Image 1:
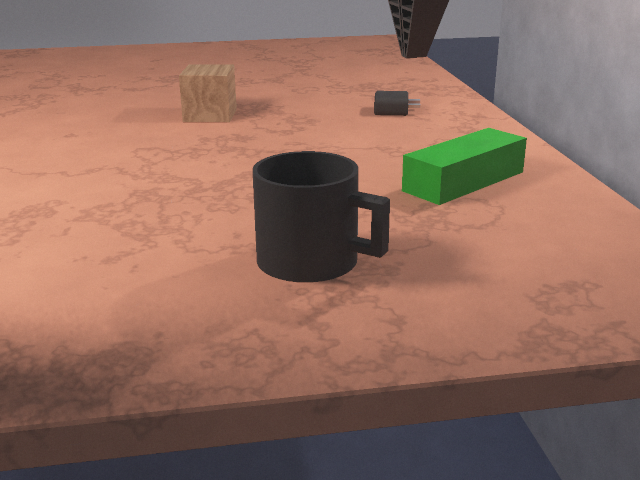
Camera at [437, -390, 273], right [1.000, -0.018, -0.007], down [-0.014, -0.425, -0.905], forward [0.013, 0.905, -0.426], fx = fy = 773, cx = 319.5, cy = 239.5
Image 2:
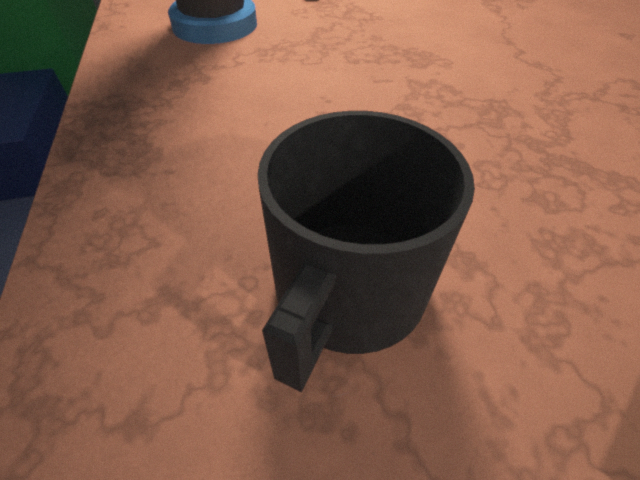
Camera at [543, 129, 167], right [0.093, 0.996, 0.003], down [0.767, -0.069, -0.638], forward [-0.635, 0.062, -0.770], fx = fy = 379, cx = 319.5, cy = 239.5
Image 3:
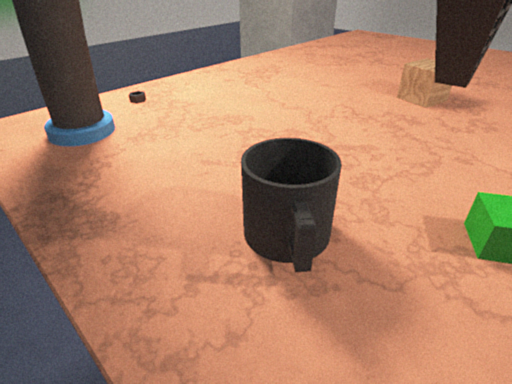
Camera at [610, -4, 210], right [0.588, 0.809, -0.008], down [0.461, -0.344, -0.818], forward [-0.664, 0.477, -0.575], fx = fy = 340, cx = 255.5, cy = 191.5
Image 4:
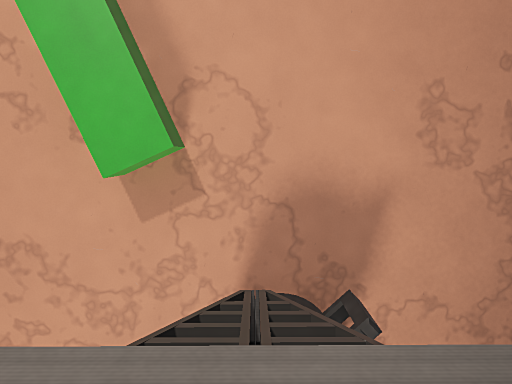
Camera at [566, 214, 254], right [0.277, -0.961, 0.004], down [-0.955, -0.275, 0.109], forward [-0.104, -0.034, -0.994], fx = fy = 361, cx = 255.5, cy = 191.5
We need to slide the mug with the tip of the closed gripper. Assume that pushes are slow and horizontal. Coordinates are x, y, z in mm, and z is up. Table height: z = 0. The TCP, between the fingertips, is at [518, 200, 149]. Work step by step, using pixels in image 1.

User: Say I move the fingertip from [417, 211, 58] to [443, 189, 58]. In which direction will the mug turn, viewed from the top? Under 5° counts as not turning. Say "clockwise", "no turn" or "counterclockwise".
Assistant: Center of mass: [312, 223]
Path: [284, 165] to [316, 174]
Looking along the push, its line passes 30 mm left of the center of mass.
Pushing on the left turns it clockwise.
Answer: clockwise
